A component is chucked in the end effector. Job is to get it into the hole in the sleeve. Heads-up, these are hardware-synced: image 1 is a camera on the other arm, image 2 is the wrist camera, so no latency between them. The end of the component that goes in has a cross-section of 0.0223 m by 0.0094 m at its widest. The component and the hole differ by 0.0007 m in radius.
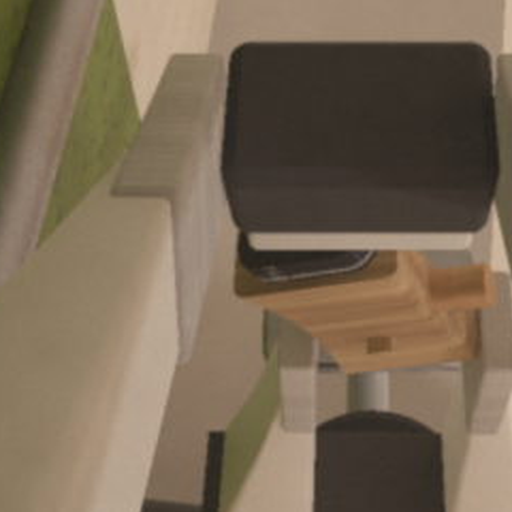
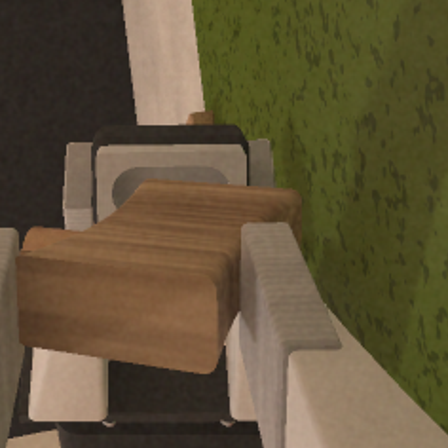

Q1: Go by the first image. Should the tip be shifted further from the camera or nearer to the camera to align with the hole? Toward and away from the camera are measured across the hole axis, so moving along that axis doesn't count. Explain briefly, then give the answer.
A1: Tip at (297, 235), hole at (360, 189)
Gap along the axis ≈ 22.4 mm
Pushed straight in, it lands at (290, 175)
Its miss has a component of 20.0 px further from the camera
Scale that way ≈ 6.71 px/mm
Offset = 20.0 / 6.71 = 3.0 mm
So: Nearer
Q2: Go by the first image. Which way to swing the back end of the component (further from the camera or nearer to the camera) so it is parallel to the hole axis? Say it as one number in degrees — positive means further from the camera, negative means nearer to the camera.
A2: 2
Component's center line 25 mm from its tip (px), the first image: (356, 287)
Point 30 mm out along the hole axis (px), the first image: (360, 266)
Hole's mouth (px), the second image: (171, 193)
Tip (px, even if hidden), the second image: (229, 210)
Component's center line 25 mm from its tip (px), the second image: (181, 251)
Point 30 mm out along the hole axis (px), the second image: (175, 235)
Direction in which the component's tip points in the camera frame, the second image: [0.39, -0.19, 0.90]
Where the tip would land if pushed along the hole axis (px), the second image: (220, 181)
